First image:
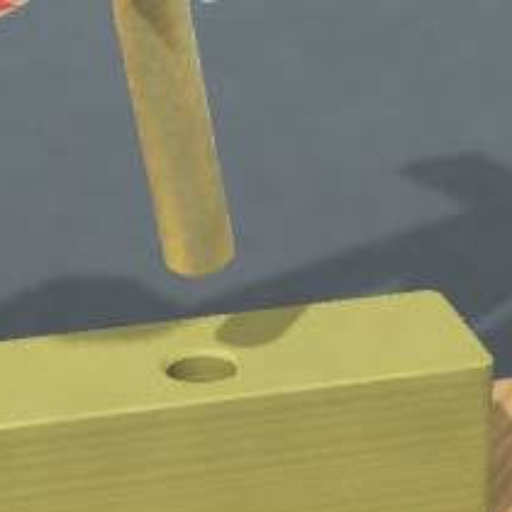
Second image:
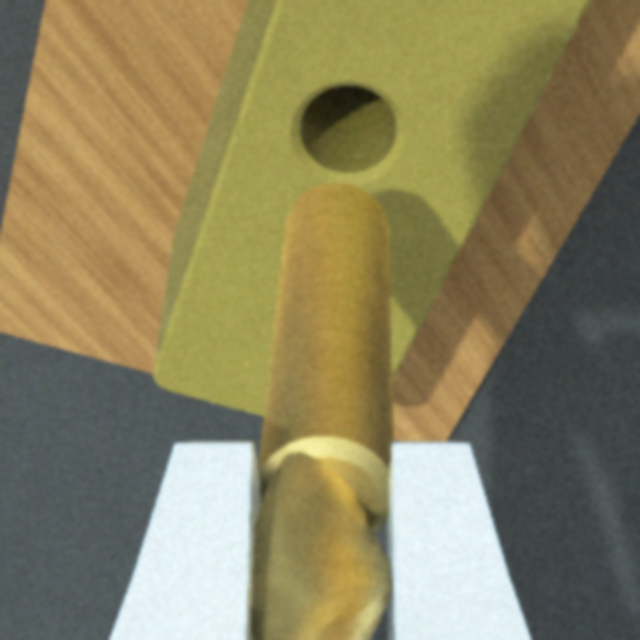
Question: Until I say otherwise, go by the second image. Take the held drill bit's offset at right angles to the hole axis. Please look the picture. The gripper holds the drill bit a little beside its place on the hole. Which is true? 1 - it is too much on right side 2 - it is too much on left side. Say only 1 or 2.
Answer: 2
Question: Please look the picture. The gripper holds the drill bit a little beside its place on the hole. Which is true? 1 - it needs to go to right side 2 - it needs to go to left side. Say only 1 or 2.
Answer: 1
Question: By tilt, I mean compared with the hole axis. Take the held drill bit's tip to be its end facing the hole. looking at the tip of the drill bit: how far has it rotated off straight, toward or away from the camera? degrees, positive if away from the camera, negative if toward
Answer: +9.7°
